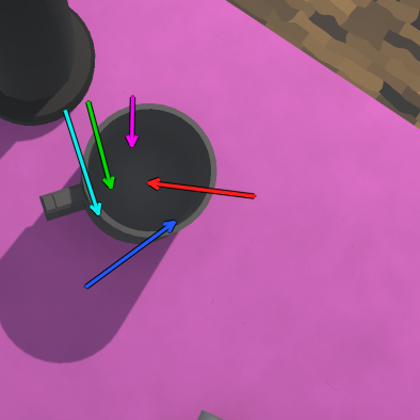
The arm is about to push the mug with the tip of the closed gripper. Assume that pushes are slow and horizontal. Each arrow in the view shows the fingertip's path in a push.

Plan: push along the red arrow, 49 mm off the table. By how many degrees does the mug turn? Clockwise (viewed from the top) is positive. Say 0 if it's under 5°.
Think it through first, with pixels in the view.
The push goes from (253, 196) to (149, 182).
In the view, it goes mostly left.
The center of mass is at (133, 182).
The push's line passes through the center of mass.
Pushing left, through the center of mass, slides it with almost no turn.
Answer: 0
